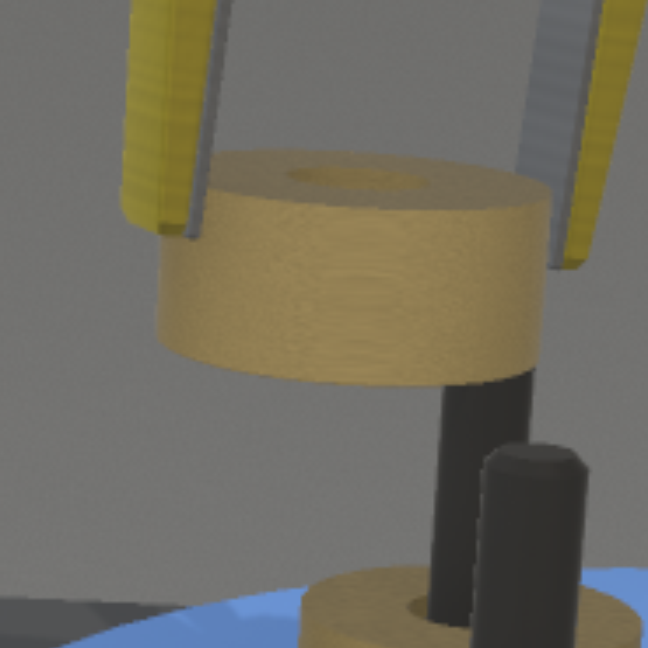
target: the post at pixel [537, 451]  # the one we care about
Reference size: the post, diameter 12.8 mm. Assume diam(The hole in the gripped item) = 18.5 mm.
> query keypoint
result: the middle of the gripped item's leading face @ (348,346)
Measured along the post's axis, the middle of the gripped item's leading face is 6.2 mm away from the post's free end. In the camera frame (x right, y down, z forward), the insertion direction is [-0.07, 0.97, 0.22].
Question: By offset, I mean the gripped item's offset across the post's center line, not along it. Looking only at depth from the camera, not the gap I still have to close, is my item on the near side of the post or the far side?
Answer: It's on the far side.
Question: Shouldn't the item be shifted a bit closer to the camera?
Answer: Yes
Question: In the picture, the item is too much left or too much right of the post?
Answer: Too much left
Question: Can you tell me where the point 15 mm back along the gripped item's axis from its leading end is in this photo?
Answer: (355,229)
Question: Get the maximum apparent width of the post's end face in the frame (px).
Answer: 79
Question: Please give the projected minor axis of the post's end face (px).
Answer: 17
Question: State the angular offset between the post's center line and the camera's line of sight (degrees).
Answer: 77
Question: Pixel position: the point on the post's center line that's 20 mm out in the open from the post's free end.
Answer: (550,286)
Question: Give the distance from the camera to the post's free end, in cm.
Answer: 38.5 cm
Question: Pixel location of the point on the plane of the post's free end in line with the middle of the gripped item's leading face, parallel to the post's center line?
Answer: (345,394)
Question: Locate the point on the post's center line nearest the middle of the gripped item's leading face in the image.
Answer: (541,400)
